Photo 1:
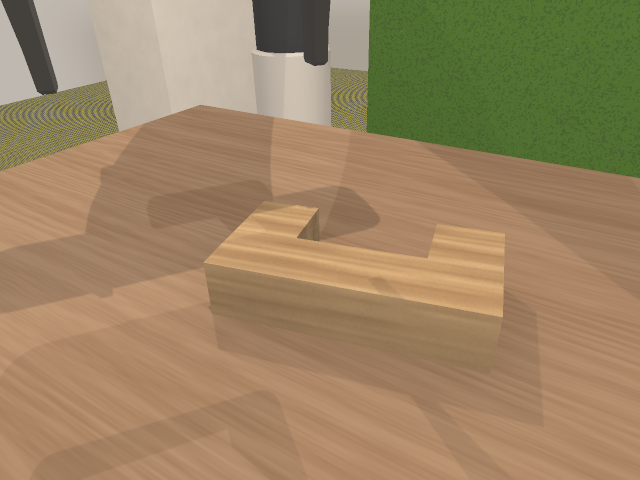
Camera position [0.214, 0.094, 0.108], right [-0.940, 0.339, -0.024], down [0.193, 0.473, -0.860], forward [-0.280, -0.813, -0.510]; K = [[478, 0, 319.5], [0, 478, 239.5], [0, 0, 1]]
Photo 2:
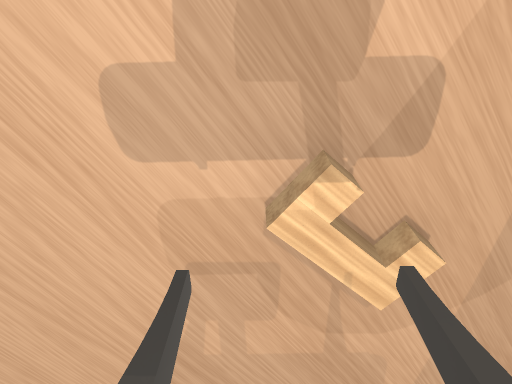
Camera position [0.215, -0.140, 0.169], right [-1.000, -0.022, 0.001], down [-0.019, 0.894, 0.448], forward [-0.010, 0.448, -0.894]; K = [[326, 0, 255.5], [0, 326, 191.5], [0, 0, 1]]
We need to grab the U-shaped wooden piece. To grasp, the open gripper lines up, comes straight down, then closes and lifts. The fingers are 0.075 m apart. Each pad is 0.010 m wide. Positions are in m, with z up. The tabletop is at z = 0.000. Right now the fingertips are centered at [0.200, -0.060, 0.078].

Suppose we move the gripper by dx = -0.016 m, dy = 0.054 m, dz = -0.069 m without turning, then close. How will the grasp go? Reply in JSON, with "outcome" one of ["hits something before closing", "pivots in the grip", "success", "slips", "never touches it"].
{"outcome": "hits something before closing"}

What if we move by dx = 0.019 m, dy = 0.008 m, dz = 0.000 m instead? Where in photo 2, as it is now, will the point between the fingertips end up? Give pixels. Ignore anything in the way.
[240, 292]

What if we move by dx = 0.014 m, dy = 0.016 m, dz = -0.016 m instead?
[253, 281]
